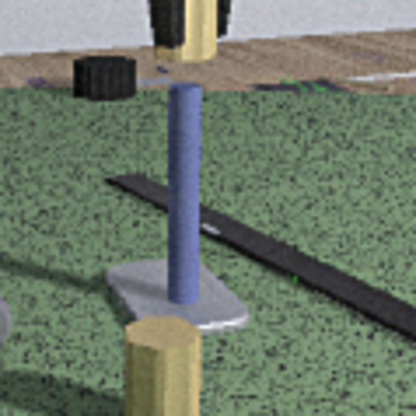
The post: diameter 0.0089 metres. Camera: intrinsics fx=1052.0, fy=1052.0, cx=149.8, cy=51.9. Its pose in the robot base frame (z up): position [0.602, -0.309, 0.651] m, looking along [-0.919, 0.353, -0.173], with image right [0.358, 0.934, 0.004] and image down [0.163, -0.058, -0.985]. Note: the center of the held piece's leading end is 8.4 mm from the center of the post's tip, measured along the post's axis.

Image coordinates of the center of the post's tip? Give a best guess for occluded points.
(184, 85)
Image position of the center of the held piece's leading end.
(183, 57)
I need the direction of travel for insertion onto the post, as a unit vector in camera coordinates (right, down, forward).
[0.00, 0.98, 0.17]
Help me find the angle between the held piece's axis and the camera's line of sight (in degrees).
81°
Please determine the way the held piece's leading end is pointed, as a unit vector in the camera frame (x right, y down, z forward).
[-0.01, 0.99, 0.15]
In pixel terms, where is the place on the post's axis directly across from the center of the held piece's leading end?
(185, 54)
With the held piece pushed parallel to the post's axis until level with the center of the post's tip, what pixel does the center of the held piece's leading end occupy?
(183, 87)
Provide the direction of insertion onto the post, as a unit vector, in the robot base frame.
[0.00, 0.00, -1.00]
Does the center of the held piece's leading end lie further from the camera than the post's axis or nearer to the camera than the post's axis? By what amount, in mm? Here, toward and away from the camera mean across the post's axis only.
Hard to tell from this view: probably between 17.0 mm nearer and 2.0 mm further. A closer look or another angle would help.
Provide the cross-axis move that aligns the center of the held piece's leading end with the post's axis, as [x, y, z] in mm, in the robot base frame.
[-2.9, 1.6, 0.0]
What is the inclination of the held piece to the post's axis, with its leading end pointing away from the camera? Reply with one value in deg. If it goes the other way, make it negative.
-1
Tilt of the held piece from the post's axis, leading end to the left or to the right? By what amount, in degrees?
0°
